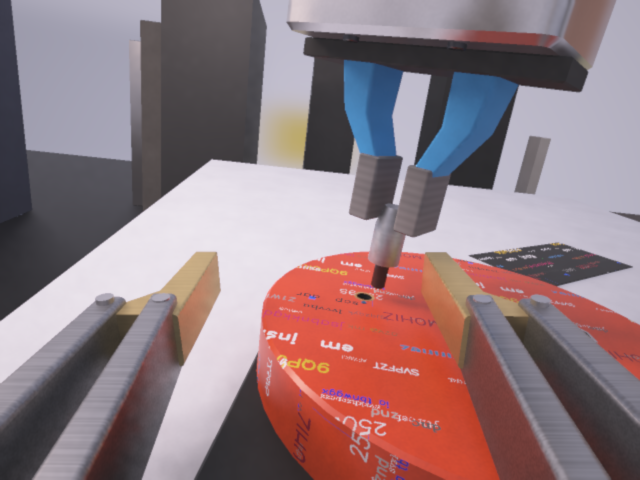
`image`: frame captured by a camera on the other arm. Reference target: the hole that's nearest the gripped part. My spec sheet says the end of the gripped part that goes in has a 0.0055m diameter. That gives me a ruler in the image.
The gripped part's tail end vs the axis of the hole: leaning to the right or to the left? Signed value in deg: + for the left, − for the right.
-3
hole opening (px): x=364, y=296
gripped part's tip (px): x=377, y=287
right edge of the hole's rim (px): x=371, y=298
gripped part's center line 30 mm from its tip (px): x=394, y=212
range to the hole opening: 16.6 cm
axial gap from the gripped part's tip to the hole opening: 4.8 mm
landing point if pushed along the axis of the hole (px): x=375, y=298
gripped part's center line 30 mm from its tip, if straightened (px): x=390, y=211
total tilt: 3°
